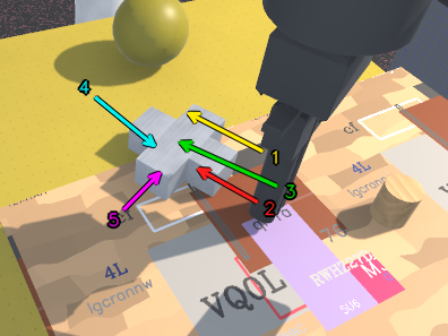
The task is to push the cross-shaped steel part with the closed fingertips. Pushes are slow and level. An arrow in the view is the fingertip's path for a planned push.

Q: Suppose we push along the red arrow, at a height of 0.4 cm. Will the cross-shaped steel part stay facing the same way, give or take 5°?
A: Yes.
